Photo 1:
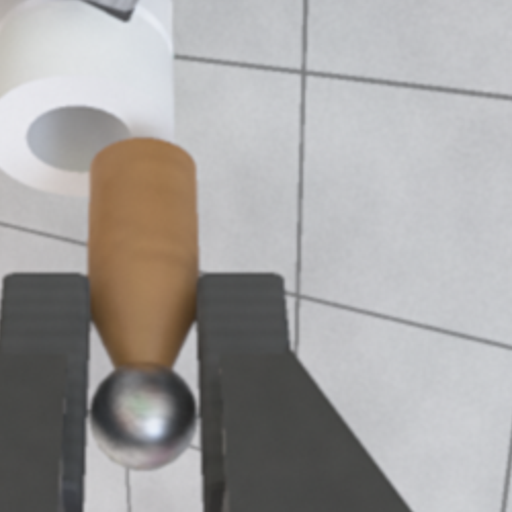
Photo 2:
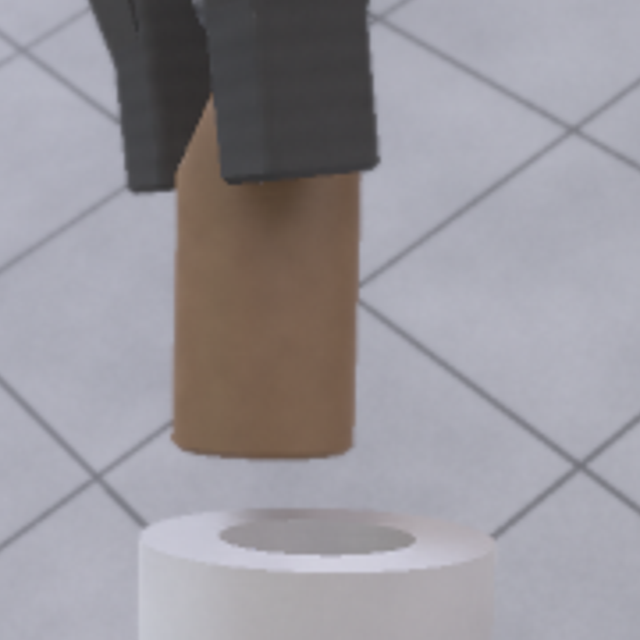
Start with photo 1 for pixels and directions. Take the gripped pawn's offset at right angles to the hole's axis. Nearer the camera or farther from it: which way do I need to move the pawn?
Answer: Farther from it.
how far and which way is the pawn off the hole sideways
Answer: 8 mm right
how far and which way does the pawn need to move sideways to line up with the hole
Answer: 8 mm left
